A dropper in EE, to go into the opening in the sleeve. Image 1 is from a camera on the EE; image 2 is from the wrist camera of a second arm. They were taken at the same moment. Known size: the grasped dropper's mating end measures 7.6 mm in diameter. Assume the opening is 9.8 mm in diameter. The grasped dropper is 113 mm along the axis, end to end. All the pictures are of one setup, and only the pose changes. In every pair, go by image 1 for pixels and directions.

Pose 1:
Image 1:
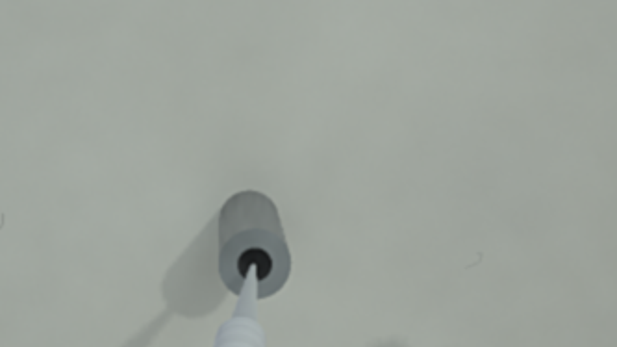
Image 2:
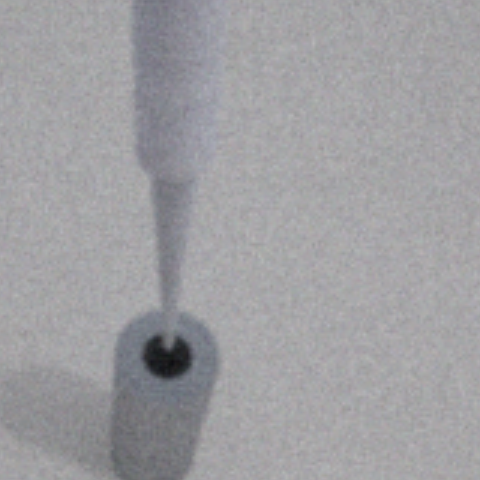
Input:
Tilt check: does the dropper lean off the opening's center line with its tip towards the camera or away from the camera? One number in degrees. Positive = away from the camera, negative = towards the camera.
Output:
-1
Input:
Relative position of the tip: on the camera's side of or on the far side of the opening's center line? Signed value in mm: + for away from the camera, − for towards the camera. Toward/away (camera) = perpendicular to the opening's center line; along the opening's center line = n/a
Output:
0
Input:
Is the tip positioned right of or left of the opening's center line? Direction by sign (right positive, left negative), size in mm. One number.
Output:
-1
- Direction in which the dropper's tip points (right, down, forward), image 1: [0.08, -0.42, 0.91]

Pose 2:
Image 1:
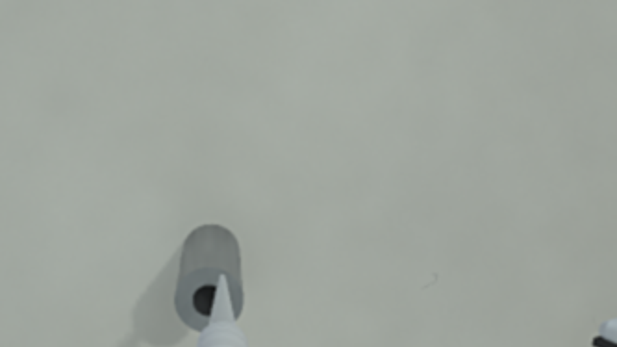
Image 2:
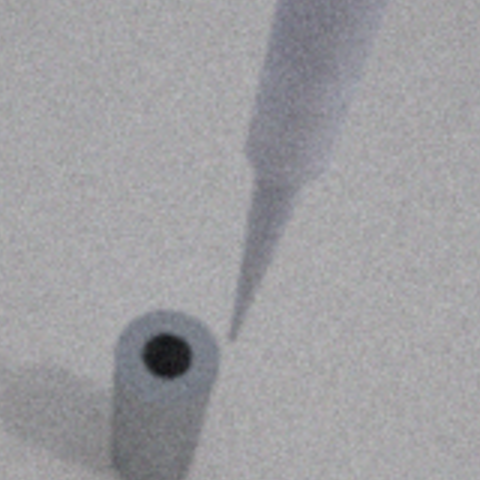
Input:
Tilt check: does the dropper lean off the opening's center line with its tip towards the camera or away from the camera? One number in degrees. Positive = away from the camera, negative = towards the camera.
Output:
0
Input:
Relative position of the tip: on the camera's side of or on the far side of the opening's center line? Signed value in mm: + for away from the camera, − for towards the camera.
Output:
-10
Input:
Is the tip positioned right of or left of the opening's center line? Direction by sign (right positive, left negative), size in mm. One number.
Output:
4
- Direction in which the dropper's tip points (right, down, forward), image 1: [0.00, -0.39, 0.92]
